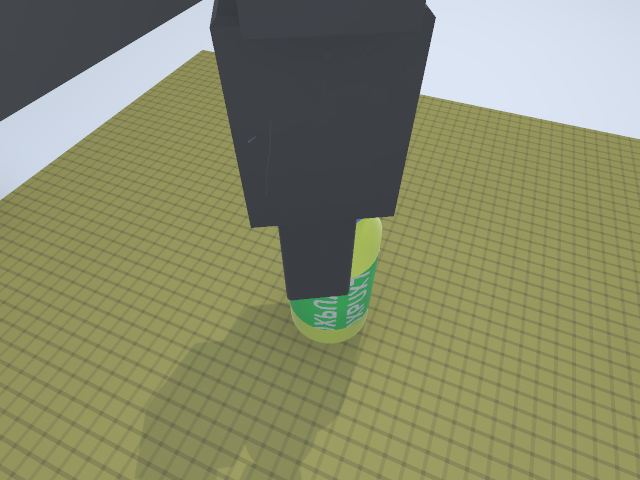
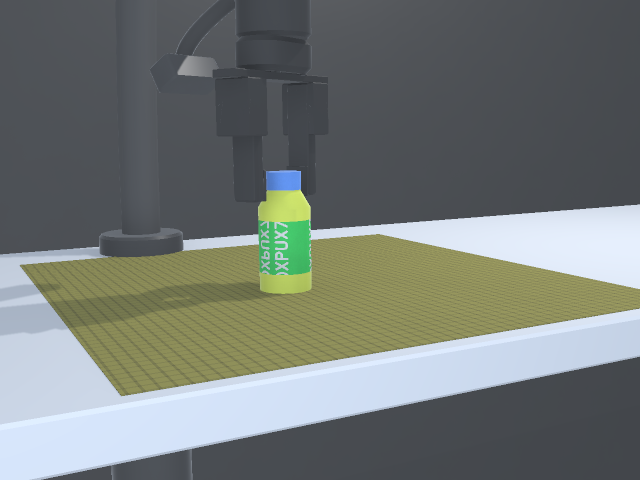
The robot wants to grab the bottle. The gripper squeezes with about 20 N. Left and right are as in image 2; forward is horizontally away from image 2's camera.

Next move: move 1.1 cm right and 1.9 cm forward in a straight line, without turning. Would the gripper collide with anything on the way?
Yes
